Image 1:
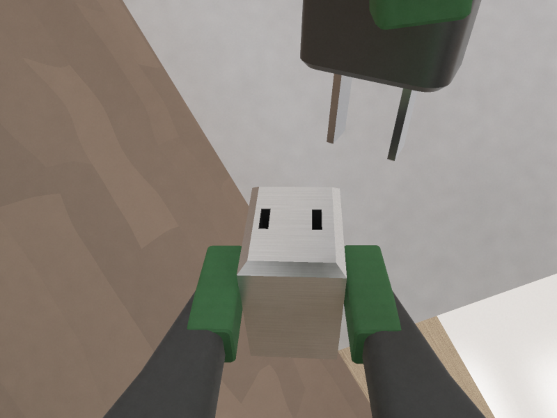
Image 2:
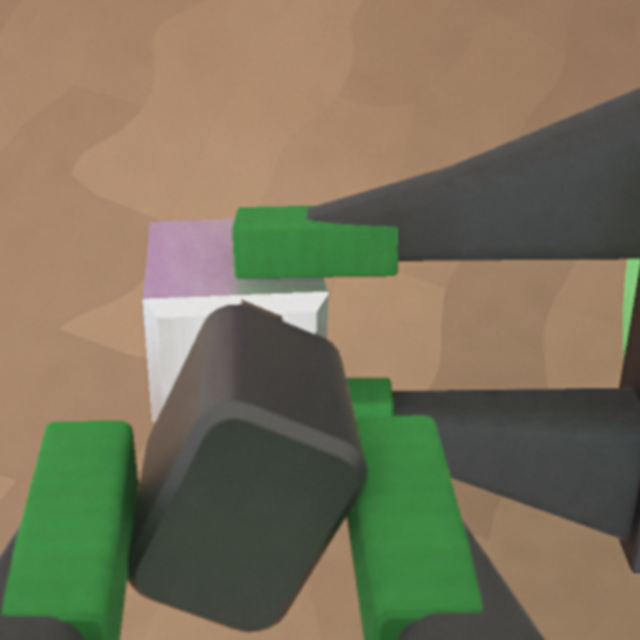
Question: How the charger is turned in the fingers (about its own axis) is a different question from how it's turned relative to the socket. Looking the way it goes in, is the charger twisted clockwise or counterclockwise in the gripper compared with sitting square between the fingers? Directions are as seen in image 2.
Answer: It's twisted clockwise in the gripper.
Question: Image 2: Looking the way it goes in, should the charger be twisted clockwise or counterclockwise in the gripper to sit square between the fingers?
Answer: It should be twisted counterclockwise in the gripper.
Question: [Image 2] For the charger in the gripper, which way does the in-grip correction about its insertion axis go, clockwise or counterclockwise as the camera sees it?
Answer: counterclockwise
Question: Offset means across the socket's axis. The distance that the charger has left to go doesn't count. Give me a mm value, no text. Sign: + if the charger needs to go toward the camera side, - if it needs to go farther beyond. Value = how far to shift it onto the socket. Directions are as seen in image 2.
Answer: -15
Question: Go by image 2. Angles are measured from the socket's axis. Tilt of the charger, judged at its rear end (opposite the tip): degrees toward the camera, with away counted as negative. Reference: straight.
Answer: 3.3°
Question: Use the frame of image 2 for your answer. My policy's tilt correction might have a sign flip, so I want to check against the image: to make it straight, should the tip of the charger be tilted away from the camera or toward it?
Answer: The tip should be tilted toward the camera.
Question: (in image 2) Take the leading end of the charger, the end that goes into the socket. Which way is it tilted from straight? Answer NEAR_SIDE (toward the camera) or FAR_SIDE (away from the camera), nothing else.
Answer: FAR_SIDE
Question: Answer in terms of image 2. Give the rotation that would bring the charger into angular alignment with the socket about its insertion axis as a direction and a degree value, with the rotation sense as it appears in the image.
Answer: anticlockwise 25.4 deg
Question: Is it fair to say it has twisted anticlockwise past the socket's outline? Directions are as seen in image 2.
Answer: No
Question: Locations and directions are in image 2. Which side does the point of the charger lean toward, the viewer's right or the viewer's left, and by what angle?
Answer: The viewer's right, 2.5°
